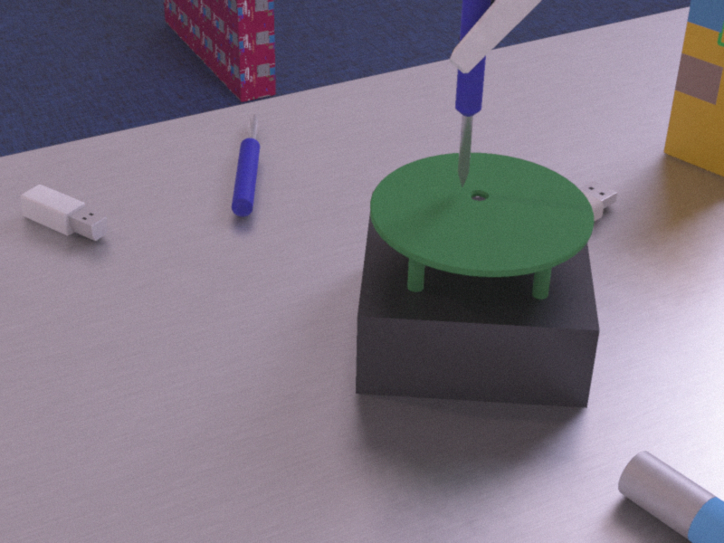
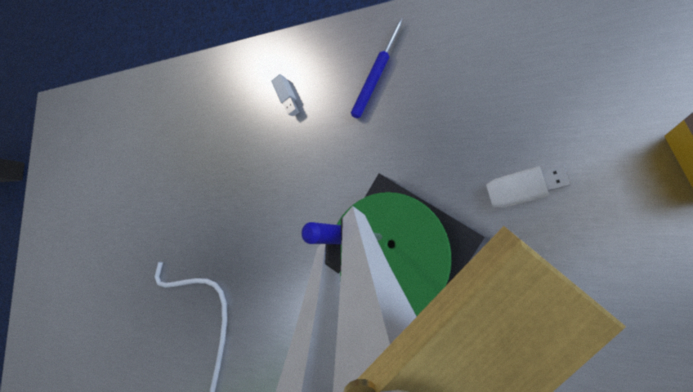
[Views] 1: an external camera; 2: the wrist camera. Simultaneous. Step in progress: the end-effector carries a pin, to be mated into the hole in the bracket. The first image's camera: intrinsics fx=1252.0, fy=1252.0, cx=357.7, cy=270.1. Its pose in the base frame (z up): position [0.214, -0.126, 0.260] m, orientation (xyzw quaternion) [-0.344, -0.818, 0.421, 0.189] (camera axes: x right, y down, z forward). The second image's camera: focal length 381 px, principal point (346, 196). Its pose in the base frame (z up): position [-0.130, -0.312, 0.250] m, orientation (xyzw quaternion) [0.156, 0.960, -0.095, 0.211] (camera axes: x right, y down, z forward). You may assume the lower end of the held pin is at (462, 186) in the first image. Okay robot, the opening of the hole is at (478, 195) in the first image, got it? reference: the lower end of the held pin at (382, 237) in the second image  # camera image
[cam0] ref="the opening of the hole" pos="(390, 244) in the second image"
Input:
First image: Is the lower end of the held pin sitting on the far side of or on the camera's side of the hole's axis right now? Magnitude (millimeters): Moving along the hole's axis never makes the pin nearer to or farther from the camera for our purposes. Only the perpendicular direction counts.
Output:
Far side, 0.8 mm
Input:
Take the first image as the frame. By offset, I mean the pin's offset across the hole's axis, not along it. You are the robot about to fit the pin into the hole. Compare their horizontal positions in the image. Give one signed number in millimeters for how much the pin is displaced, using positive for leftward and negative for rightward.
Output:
+5.5 mm
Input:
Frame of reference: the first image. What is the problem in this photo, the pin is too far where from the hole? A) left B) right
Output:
A
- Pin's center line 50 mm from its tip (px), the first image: (473, 43)
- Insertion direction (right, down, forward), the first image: [-0.02, 0.82, 0.57]
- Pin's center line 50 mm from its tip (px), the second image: (341, 234)
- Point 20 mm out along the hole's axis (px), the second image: (377, 244)
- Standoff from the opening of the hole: 2.3 mm
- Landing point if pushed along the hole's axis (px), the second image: (383, 237)
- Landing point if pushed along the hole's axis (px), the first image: (461, 192)
